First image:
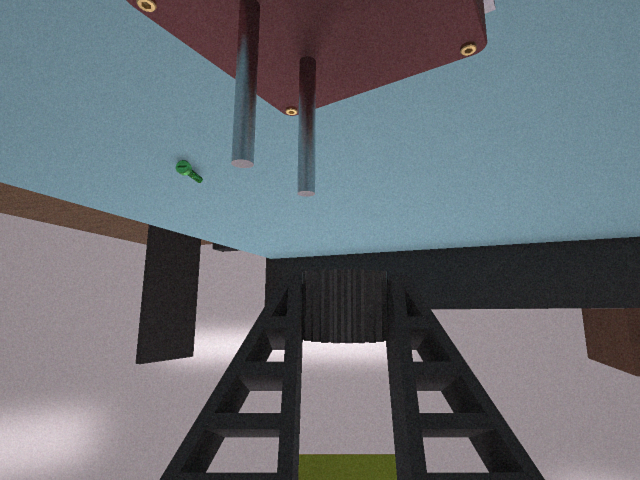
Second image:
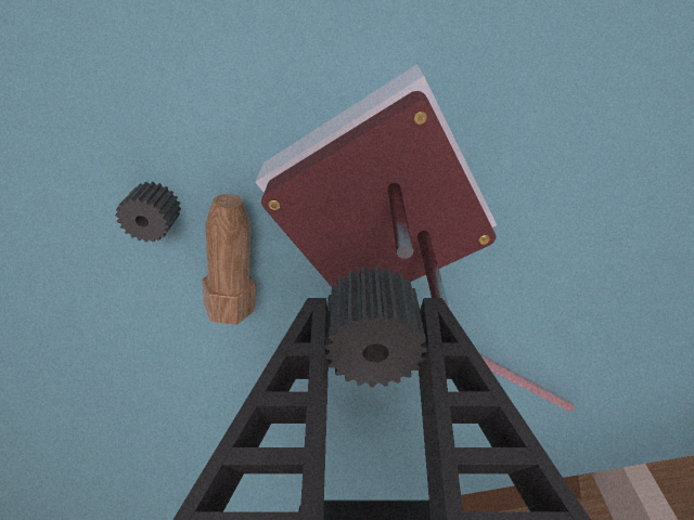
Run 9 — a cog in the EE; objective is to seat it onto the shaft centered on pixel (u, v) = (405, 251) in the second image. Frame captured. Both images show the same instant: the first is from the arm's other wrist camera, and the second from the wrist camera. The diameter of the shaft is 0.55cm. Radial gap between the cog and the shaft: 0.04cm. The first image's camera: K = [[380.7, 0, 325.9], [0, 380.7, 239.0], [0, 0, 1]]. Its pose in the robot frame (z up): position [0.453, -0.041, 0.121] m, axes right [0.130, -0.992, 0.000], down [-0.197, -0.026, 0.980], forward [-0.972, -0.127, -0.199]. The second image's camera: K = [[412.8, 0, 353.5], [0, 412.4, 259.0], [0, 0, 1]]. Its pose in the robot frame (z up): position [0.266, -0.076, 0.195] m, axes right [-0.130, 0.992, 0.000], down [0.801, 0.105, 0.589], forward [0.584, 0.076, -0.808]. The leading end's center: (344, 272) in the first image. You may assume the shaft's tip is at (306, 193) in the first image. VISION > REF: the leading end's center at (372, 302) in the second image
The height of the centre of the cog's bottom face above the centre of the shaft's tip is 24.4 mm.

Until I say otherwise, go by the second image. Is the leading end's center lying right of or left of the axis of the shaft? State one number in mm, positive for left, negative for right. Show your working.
Leading end at (372, 302), shaft at (405, 251)
Gap along the axis ≈ 24.4 mm
Pushed straight on, it lands at (369, 252)
Its miss has a component of 35.1 px left
Scale that way ≈ 3.06 px/mm
Offset = 35.1 / 3.06 = 11.5 mm
=> 11.5
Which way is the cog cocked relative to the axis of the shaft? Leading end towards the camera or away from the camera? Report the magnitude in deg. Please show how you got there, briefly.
Leading end at (372, 302)
10 mm back along its center line: (374, 327)
If it were straight, that would be at (374, 328)
The difference has a component of 0.9 px towards the camera
At about 2.73 px/mm, that's 0.9 / 2.73 = 0.3 mm
Its rear end leans asin(0.3 / 10) = 2° that way, so its leading end points away from the camera
=> away, 2°
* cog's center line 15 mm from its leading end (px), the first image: (344, 325)
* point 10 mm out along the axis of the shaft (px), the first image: (305, 225)
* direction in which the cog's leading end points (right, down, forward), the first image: [0.00, -0.99, 0.16]
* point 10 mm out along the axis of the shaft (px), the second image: (408, 270)
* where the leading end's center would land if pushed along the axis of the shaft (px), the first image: (343, 193)
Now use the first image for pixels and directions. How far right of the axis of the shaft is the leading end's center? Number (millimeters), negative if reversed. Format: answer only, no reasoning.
11.5
